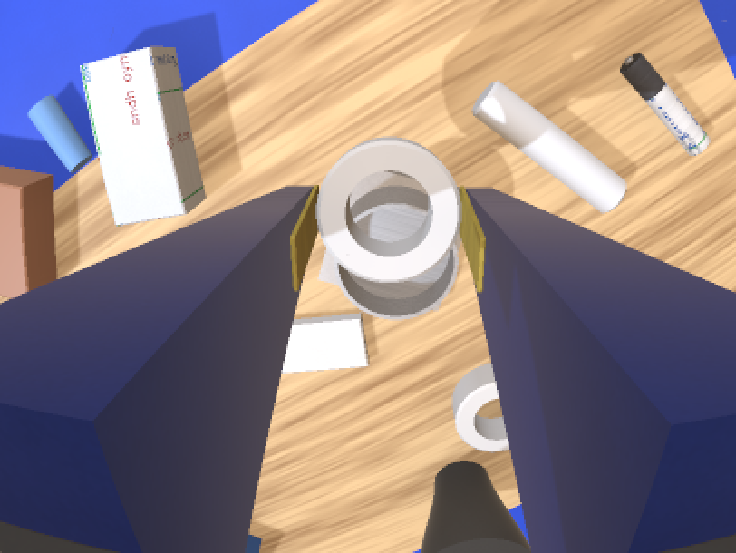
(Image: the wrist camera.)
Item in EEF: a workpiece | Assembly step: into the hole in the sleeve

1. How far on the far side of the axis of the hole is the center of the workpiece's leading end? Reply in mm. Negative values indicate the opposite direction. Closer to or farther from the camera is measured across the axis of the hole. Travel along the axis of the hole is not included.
-24.3
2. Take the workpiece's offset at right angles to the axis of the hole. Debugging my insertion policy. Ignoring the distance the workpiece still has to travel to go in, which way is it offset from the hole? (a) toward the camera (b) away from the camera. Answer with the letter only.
a
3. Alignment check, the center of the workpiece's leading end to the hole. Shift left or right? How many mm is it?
Right, 1.9 mm
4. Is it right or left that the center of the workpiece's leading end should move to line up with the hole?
Right
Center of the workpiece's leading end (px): (389, 203)
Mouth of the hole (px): (396, 263)
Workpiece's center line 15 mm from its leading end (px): (389, 213)
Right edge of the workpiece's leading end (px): (455, 203)
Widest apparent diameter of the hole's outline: 116 px
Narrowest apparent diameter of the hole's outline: 107 px
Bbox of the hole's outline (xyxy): [338, 208, 453, 315]
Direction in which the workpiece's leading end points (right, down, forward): [-0.06, -0.10, 0.99]
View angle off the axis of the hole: 21°
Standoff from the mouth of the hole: 19.0 mm
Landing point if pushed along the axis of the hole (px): (389, 187)
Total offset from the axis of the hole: 24.4 mm
